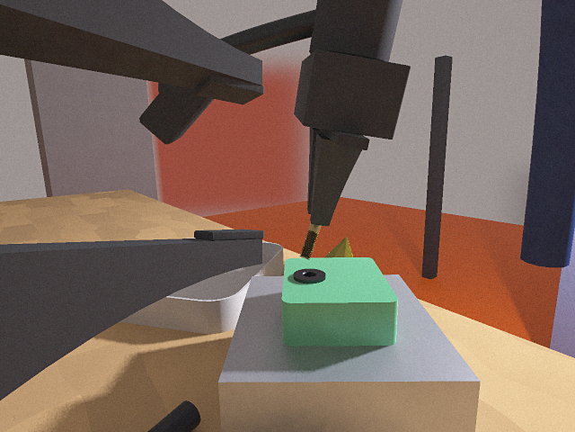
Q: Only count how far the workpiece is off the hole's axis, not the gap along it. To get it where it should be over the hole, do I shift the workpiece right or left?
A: right

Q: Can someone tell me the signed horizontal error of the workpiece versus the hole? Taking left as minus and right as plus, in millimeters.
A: -3.4 mm

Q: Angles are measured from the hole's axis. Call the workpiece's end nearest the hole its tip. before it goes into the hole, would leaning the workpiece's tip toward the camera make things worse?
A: yes

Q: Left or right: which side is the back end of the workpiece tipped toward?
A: Right

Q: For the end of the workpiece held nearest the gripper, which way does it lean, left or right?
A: right
